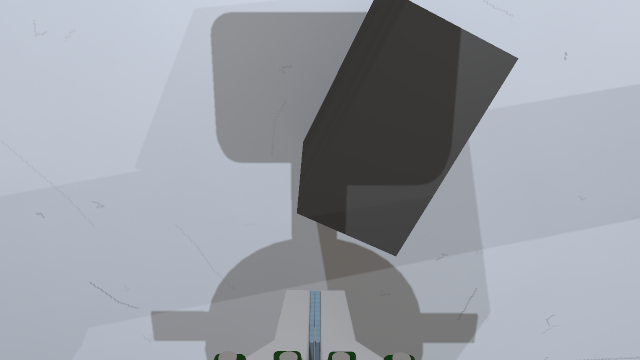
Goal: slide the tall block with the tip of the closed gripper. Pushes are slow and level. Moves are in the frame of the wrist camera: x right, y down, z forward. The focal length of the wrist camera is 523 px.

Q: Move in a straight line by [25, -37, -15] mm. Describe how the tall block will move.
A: It slides, and turns counterclockwise by about 25° (seen from above).

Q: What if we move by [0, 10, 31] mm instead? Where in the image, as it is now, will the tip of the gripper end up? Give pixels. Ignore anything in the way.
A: [315, 325]

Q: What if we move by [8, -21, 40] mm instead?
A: [337, 239]

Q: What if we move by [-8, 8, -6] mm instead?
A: [289, 350]
